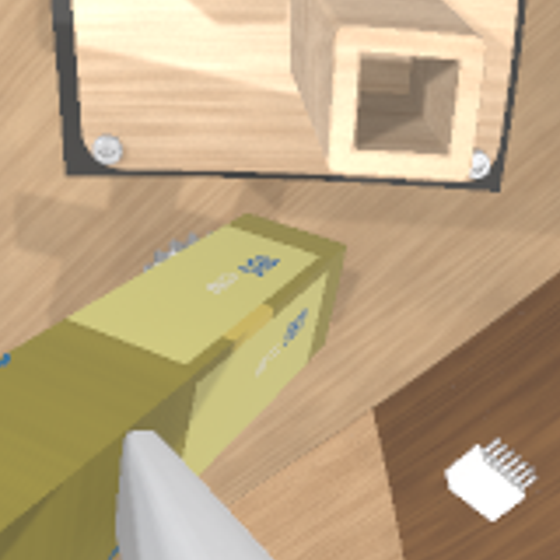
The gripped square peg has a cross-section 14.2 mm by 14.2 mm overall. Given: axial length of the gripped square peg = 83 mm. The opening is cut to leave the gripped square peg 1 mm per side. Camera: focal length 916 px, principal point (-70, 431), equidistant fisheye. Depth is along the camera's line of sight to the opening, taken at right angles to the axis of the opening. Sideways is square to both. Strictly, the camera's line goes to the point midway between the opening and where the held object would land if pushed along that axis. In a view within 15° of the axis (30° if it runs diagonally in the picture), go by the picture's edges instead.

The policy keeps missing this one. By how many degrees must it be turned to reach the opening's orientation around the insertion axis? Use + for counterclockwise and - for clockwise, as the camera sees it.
5°
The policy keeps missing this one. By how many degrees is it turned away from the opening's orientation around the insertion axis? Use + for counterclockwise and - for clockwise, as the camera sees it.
-5°
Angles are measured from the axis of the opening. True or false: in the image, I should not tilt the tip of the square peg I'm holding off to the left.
False
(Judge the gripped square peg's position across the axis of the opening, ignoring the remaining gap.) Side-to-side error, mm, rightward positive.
-25.9 mm
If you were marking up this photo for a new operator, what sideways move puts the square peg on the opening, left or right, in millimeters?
Right, 25.9 mm
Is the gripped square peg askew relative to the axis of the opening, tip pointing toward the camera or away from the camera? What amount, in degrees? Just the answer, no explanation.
23° away
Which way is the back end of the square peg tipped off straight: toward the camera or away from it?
The back end is tipped toward the camera.
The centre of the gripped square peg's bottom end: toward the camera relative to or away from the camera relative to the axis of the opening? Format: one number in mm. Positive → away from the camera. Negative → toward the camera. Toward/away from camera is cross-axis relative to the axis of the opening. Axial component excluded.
+1.9
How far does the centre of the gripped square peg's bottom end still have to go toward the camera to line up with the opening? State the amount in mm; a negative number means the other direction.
+1.9
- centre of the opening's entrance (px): (407, 106)
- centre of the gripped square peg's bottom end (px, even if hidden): (288, 276)
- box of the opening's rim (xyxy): [354, 54, 461, 156]
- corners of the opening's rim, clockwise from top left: (362, 54), (461, 61), (449, 156), (354, 150)
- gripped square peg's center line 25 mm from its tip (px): (209, 340)
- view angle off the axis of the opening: 25°
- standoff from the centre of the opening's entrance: 31.7 mm
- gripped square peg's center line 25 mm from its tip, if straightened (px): (310, 394)
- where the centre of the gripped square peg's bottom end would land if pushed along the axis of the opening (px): (266, 175)
